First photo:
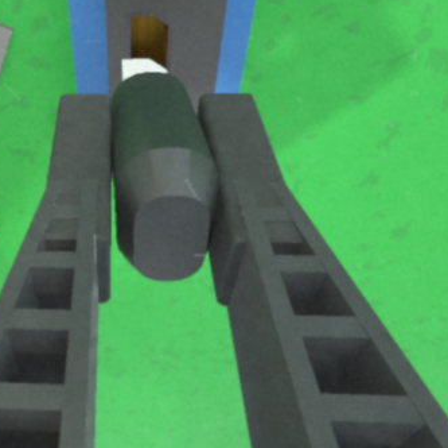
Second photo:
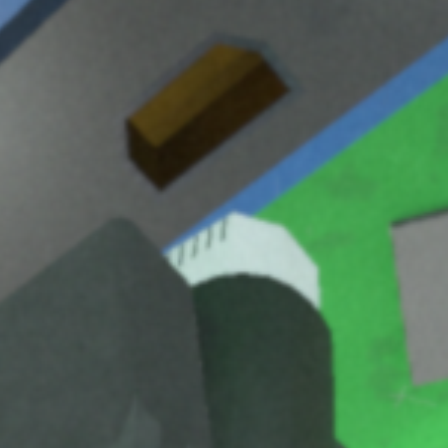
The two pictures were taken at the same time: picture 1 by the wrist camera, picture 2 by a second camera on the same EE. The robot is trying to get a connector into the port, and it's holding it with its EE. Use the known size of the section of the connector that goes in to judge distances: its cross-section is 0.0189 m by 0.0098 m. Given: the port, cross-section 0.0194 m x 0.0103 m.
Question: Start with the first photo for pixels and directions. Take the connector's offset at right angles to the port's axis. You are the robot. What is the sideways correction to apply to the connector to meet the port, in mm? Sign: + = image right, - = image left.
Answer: +2 mm
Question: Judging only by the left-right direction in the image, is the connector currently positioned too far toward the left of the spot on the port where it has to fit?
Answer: Yes
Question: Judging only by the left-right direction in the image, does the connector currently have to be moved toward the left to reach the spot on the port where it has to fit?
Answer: No
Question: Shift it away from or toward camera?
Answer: Away
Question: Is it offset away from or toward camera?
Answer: Toward
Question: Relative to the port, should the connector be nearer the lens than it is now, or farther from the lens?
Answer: Farther
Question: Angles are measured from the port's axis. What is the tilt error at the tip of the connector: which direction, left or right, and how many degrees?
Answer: Left, 3°
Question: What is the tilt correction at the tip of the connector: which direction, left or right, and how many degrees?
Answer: Right, 3°
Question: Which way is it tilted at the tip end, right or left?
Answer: left
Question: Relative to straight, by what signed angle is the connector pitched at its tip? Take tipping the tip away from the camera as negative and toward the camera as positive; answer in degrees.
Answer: -9°
